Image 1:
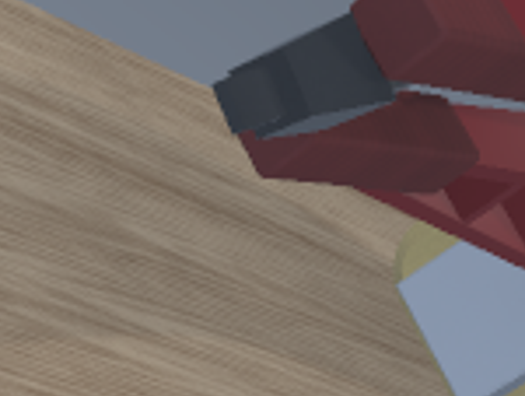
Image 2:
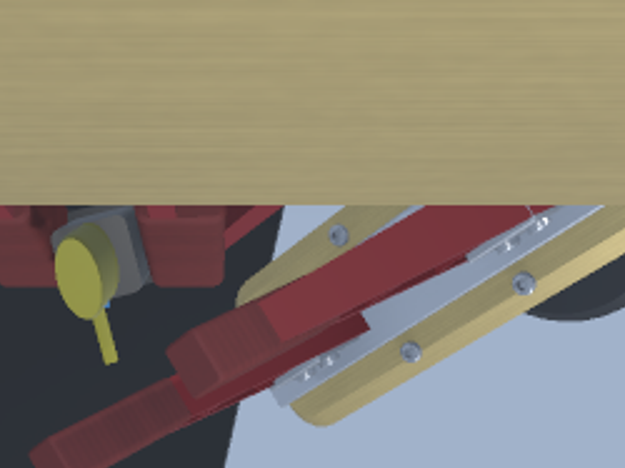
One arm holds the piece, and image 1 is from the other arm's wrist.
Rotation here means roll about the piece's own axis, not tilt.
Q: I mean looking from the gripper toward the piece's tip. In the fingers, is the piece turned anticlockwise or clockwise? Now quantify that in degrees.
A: Anticlockwise, 14 degrees

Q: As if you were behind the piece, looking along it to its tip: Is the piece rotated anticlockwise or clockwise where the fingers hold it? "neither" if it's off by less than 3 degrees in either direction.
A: Anticlockwise

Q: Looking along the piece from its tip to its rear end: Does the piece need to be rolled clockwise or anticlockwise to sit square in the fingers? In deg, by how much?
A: Anticlockwise, 14 degrees
